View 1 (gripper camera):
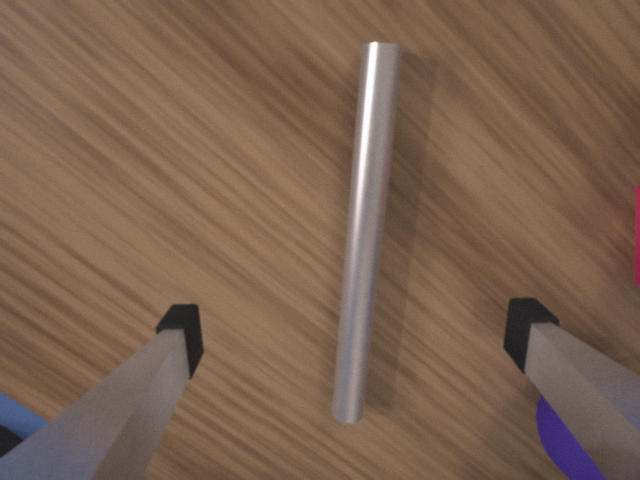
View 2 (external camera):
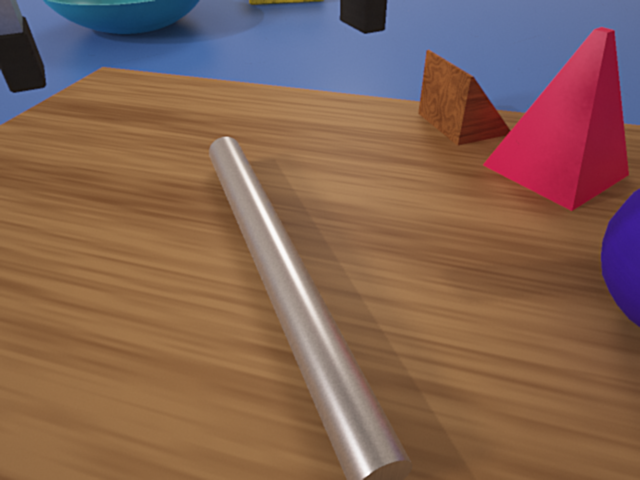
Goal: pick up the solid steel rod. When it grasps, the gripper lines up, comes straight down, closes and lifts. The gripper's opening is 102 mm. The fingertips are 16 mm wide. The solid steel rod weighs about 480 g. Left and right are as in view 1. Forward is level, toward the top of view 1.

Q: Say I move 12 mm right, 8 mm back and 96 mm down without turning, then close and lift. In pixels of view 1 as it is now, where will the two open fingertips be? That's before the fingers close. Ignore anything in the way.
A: (270, 255) and (453, 252)

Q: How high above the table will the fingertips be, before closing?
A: 6 mm

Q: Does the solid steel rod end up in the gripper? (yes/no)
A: yes

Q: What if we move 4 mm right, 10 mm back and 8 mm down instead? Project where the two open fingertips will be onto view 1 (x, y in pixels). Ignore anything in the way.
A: (220, 342) and (503, 337)

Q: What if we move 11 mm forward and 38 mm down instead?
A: (223, 260) and (470, 255)

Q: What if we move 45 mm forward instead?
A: (189, 199) and (524, 192)

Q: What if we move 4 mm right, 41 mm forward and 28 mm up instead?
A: (173, 238) and (591, 230)

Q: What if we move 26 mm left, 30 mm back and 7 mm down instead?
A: (144, 391) and (417, 386)

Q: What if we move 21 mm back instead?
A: (206, 381) and (497, 376)

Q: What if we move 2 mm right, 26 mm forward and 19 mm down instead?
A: (215, 237) and (497, 232)

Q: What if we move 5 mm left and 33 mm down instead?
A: (210, 288) and (458, 284)
